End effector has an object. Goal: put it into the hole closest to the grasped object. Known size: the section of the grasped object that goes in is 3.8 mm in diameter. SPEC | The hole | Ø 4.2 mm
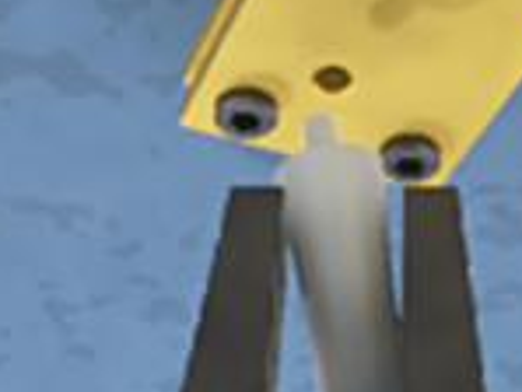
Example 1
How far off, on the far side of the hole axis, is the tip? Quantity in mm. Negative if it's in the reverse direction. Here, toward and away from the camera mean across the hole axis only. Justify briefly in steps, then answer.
Tip at (320, 123), hole at (333, 80)
Gap along the axis ≈ 6.6 mm
Pushed straight in, it lands at (321, 73)
Its miss has a component of 6.6 px to the near side
Scale that way ≈ 6.54 px/mm
Offset = 6.6 / 6.54 = 1.0 mm
Answer: -1.0

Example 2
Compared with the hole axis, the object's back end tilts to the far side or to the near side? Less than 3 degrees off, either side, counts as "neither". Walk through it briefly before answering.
If it were straight, the object would be seen about 50° from end-on
It's seen about 57° from end-on
Its back end leans 57 - 50 = 7° to the far side, so its tip points to the near side
Answer: Far side

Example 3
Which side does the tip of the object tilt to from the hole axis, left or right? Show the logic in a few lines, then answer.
Tip at (320, 123)
20 mm back along its center line: (349, 300)
If it were straight, that would be at (315, 289)
The difference has a component of 34.5 px right
At about 10.7 px/mm, that's 34.5 / 10.7 = 3.2 mm
Its back end leans asin(3.2 / 20) = 9° that way, so its tip points left
Answer: Left
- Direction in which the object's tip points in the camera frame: [-0.15, -0.88, 0.46]
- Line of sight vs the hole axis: 49 degrees
